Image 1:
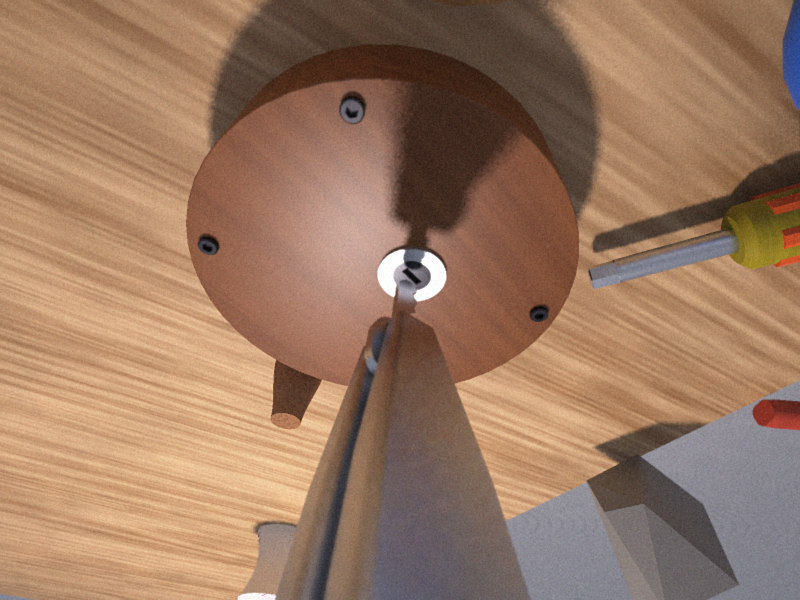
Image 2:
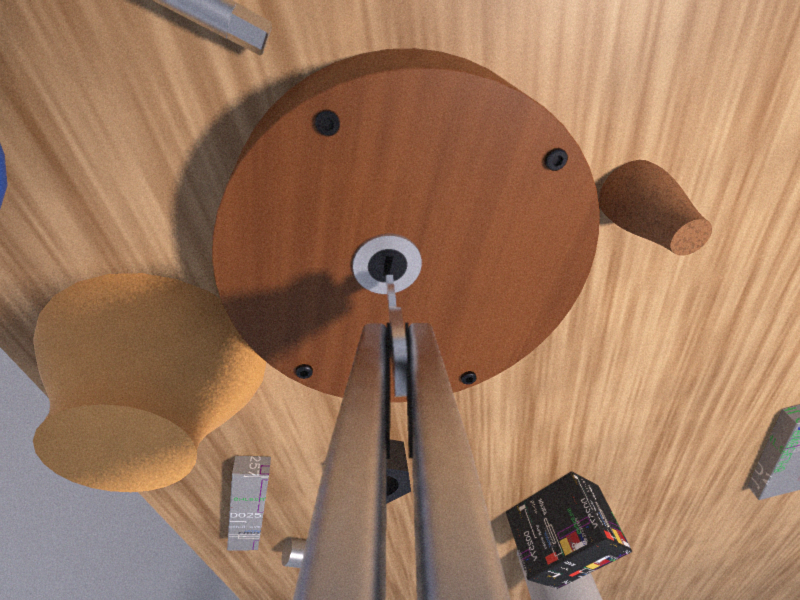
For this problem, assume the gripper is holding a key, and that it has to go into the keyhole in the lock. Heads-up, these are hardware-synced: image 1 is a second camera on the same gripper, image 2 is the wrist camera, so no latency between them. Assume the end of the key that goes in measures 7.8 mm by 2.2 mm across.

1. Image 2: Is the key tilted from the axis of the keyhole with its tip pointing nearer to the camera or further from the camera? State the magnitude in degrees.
Nearer, 2°
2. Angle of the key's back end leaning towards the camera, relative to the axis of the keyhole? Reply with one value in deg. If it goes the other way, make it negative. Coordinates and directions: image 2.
-2
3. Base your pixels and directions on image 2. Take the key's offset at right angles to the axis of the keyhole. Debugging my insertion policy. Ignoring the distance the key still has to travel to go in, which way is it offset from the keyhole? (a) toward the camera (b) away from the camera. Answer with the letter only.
b
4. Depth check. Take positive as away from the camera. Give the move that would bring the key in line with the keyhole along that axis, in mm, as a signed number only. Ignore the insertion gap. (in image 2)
-2
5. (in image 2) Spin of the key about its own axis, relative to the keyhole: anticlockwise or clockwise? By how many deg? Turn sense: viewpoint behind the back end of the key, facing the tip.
Anticlockwise, 11°
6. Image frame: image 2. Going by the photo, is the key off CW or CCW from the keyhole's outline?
It's off 11° CCW.
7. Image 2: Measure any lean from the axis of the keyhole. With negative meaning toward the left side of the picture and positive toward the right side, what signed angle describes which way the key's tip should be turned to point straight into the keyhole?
-3°
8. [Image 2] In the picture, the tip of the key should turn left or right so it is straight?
left
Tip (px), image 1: (407,283)
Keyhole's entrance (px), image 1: (411,276)
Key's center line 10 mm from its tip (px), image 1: (405,302)
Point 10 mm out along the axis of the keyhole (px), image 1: (410,295)
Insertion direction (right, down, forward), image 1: [0.05, -0.68, 0.73]
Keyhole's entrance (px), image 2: (387,266)
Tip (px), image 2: (389,278)
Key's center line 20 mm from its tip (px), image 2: (393,318)
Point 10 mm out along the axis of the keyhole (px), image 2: (390,282)
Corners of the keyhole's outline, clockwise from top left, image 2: (386,255), (393,256), (389,276), (382,275)
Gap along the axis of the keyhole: 5 mm
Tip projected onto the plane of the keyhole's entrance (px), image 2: (387,270)
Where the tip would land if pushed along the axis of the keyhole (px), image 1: (407,273)
